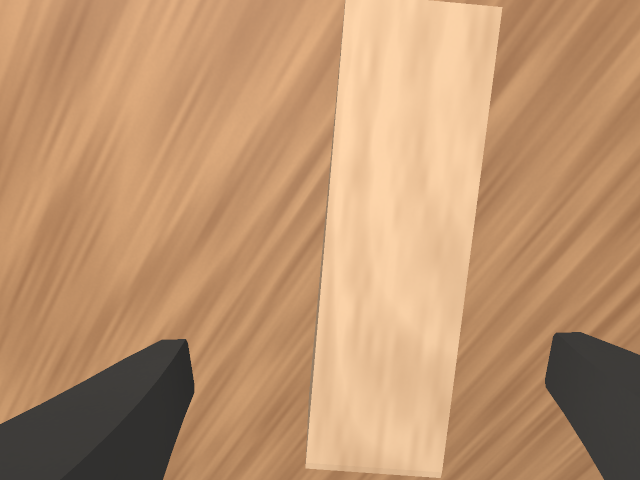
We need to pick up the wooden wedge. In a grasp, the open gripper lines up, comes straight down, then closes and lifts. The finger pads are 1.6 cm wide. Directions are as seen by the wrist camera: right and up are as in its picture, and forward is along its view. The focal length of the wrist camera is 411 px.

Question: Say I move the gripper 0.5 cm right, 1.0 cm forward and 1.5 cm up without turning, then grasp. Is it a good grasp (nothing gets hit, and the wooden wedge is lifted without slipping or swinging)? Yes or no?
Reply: Yes

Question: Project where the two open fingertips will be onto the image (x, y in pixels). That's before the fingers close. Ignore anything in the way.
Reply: [218, 302] and [546, 295]
